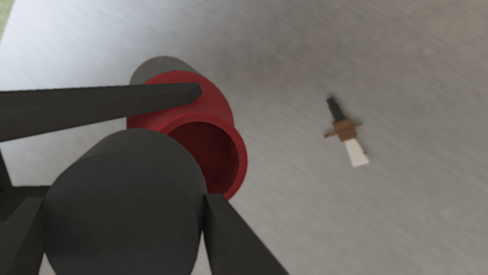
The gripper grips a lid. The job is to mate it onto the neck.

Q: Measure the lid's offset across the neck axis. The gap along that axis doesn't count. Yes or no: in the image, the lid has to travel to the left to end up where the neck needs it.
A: No
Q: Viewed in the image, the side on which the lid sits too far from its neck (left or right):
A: Left
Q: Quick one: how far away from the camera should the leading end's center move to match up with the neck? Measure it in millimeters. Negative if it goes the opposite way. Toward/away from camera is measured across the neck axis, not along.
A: -2.0
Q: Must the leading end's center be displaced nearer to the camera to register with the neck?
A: yes
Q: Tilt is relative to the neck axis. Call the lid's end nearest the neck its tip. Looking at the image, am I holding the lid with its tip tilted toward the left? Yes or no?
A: No
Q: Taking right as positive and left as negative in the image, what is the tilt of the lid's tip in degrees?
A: 13°
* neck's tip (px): (197, 163)
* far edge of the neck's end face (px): (208, 209)
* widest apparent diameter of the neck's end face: 99 px
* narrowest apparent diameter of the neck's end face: 96 px
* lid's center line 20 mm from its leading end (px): (118, 230)
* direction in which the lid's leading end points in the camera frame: [0.19, -0.08, 0.98]
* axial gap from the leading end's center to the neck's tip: 6.0 mm
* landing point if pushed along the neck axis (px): (140, 185)
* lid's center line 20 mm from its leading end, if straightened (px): (142, 230)
